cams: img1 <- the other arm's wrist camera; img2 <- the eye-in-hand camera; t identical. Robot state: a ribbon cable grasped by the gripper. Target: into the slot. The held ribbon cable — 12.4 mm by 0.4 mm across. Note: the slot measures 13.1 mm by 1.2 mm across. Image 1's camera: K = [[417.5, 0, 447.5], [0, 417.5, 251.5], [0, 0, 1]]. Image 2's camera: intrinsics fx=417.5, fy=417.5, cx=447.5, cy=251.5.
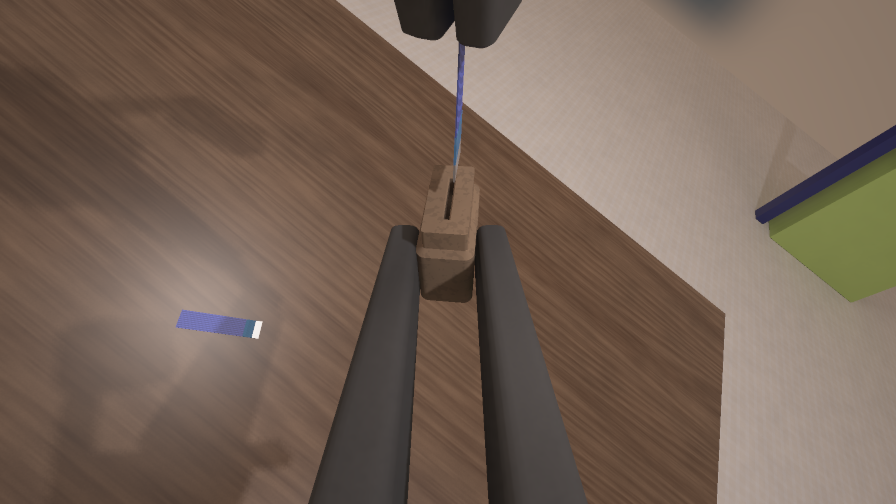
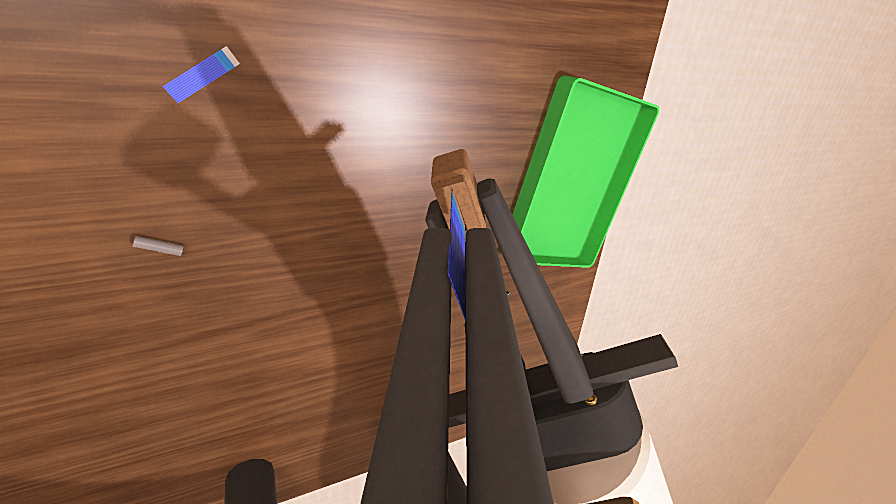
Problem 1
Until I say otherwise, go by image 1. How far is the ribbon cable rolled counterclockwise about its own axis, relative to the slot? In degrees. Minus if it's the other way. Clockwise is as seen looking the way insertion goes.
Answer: 0
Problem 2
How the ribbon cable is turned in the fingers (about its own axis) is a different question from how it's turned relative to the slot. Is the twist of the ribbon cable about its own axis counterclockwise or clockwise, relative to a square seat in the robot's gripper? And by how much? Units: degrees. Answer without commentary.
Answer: Counterclockwise, 17 deg
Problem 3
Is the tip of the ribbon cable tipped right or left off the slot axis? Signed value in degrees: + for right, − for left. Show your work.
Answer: Tip at [456, 166]
20 mm back along its center line: [460, 72]
If it were straight, that would be at [456, 78]
The difference has a component of 4.3 px right
At about 5.48 px/mm, that's 4.3 / 5.48 = 0.8 mm
Its rear end leans asin(0.8 / 20) = 2° that way, so its tip points left
So: -2
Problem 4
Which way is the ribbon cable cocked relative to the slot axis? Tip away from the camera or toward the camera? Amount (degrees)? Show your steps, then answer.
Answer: Tip at [456, 166]
20 mm back along its center line: [460, 72]
If it were straight, that would be at [456, 78]
The difference has a component of 6.8 px away from the camera
At about 2.72 px/mm, that's 6.8 / 2.72 = 2.5 mm
Its rear end leans asin(2.5 / 20) = 7° that way, so its tip points toward the camera
So: Toward, 7 deg
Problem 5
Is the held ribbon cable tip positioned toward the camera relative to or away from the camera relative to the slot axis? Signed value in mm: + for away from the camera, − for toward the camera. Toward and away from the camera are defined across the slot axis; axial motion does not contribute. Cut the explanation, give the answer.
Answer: +4.9
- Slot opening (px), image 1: [449, 197]
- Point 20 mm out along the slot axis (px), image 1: [448, 115]
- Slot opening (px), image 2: [459, 214]
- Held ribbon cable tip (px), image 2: [458, 207]
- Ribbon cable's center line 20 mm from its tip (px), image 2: [458, 235]
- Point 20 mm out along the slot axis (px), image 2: [460, 250]
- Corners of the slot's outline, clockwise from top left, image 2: [451, 197], [455, 196], [467, 230], [463, 231]
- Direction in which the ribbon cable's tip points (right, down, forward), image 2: [0.02, -0.47, 0.88]
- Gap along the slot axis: 4.4 mm
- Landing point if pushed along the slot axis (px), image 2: [458, 200]
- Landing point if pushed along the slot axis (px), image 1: [456, 182]
